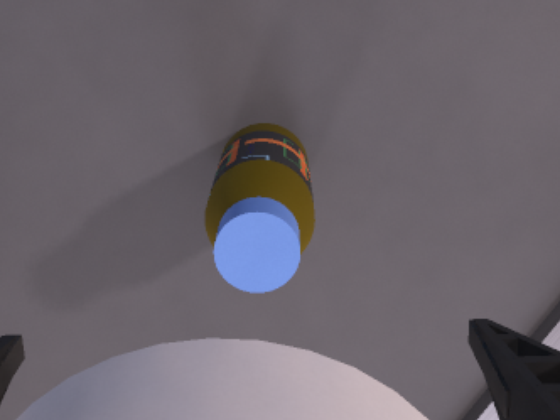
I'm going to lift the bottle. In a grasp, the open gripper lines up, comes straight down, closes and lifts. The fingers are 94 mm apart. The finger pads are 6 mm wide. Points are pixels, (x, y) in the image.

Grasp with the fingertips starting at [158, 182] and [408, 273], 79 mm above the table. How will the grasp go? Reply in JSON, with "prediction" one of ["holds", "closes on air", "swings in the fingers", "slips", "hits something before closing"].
{"prediction": "holds"}
